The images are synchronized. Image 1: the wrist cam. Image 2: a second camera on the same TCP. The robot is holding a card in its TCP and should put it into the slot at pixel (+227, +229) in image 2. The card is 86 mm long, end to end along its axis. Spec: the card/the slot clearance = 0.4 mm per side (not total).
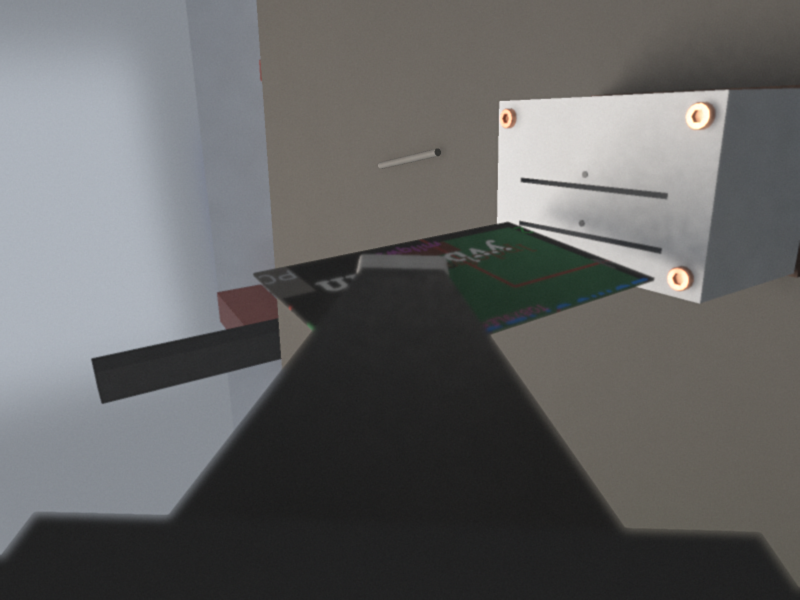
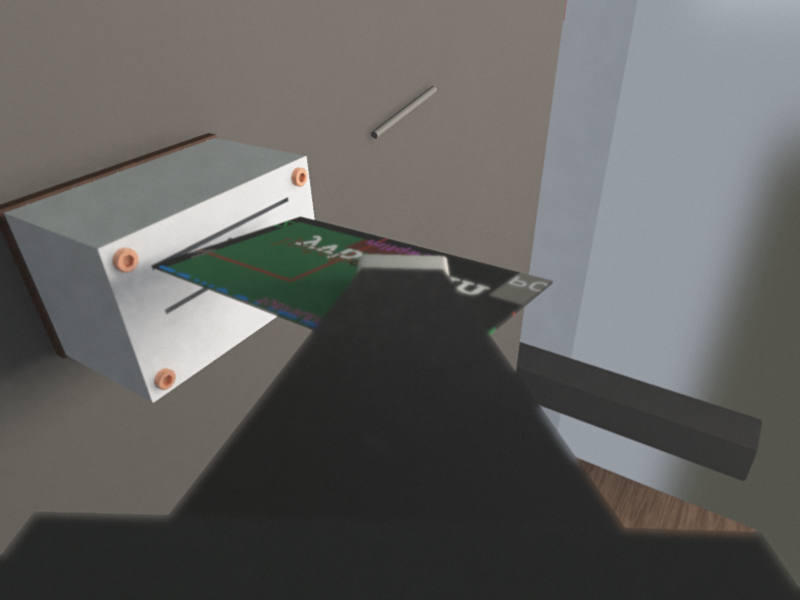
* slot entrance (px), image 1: (581, 235)
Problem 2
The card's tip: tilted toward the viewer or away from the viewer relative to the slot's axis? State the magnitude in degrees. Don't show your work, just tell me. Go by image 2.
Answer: away, 2°
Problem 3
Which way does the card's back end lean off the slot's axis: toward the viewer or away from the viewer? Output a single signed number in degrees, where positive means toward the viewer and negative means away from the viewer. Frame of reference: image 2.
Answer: 2
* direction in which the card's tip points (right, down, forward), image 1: [0.84, -0.22, 0.50]
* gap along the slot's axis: 9.3 mm
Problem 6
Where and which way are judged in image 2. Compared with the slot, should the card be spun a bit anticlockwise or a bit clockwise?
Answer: anticlockwise
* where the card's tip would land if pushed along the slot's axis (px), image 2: (212, 232)
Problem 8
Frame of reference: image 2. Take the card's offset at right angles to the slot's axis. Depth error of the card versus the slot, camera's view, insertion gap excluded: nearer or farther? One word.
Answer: nearer
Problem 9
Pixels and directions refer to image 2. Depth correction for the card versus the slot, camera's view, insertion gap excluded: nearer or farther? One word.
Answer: farther
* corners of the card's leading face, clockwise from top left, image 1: (511, 222), (650, 275), (649, 278), (511, 225)
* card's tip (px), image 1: (572, 247)
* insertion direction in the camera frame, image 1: [0.85, -0.19, 0.49]
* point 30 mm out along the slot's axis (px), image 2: (301, 252)
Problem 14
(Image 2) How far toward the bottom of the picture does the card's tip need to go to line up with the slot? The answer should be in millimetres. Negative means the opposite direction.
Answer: -1.9
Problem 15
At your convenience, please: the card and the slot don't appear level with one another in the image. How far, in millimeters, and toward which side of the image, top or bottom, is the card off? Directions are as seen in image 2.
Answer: Toward the bottom, 1.9 mm
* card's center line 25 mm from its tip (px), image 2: (297, 258)
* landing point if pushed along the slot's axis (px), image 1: (595, 242)
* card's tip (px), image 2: (234, 238)
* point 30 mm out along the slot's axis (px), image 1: (506, 249)
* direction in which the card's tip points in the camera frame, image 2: [-0.82, -0.27, 0.51]
